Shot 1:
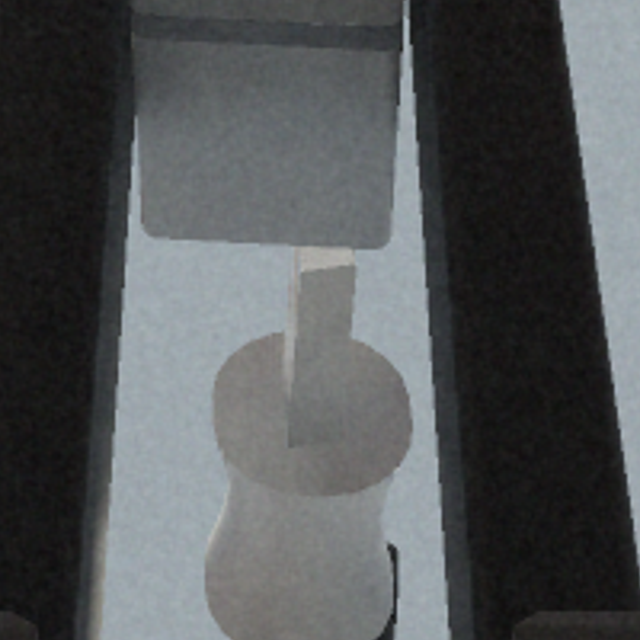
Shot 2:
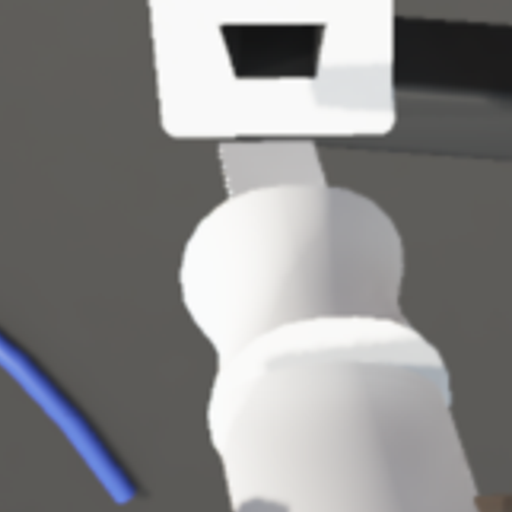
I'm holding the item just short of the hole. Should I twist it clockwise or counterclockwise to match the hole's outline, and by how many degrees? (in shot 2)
Counterclockwise, 6 degrees.

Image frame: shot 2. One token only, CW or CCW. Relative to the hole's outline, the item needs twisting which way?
CCW

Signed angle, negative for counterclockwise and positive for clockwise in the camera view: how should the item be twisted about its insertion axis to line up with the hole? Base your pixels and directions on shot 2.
-6°

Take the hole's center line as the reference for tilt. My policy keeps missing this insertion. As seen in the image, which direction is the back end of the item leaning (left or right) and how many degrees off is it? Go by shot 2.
Right, 10 degrees

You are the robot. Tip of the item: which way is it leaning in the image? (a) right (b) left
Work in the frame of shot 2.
b

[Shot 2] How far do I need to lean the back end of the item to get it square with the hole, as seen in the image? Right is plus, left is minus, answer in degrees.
-10°

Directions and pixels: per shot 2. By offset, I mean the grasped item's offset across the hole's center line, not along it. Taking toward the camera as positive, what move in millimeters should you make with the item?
3.1 mm

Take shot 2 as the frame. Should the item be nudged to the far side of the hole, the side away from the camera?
No

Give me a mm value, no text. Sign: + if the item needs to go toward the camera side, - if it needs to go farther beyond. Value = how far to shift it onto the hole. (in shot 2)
3.1

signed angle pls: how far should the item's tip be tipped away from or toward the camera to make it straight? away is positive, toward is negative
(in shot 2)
-3°
